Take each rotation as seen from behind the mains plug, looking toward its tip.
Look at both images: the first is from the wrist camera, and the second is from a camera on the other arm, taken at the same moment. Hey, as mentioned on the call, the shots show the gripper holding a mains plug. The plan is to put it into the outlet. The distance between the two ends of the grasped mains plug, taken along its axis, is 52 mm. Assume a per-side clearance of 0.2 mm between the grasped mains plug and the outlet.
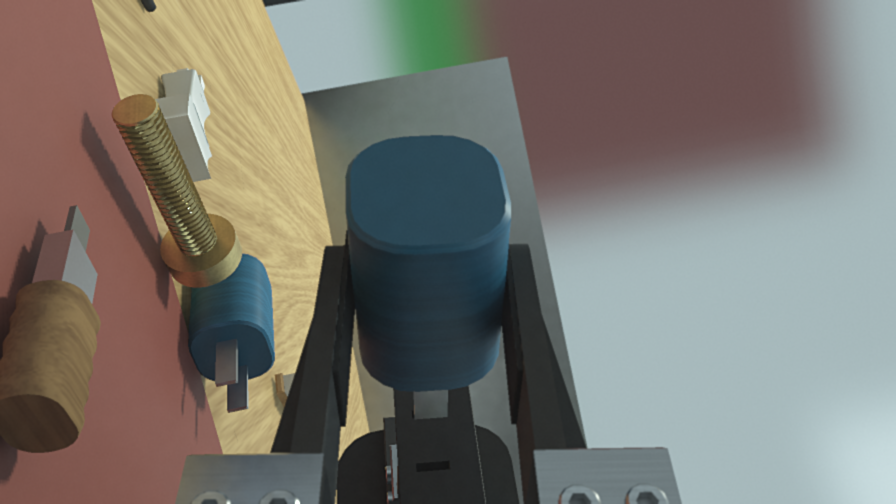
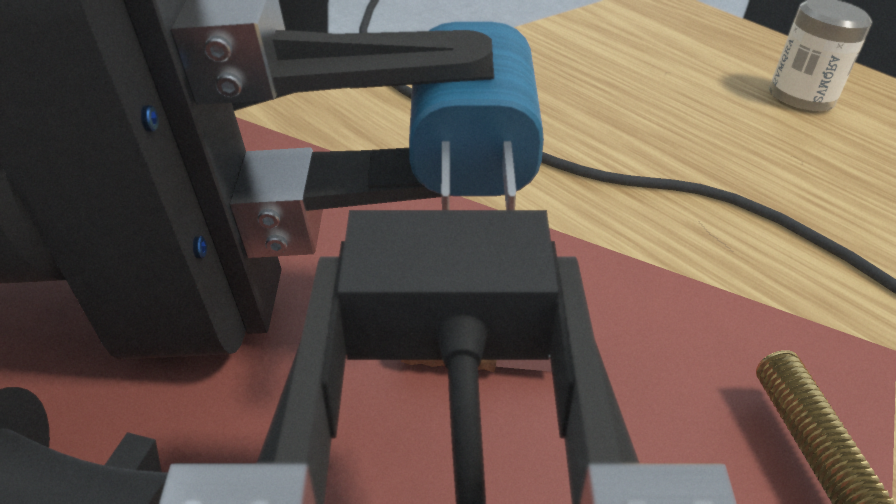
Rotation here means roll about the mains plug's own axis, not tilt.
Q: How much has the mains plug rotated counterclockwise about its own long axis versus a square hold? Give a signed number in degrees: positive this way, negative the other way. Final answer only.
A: +4
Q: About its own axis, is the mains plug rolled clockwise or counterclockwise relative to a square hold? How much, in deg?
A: counterclockwise, 4 degrees
